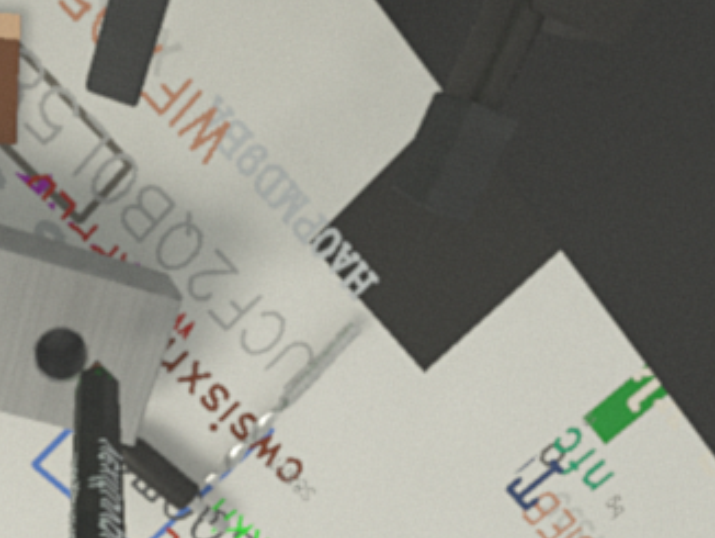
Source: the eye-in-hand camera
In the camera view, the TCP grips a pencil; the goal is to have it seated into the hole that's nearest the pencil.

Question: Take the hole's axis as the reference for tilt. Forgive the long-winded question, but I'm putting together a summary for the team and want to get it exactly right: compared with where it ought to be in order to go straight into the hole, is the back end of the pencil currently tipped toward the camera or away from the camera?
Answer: Away
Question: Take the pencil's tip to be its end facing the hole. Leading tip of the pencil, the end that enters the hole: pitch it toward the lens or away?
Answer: Away
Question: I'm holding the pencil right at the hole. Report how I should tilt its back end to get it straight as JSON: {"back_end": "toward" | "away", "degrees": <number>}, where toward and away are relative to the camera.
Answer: {"back_end": "toward", "degrees": 6}
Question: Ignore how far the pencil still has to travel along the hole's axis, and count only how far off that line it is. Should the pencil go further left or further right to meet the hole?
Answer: left
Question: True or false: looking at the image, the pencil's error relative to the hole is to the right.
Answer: True
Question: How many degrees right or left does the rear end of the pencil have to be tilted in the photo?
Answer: 6° right.
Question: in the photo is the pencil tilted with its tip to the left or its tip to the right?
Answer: right
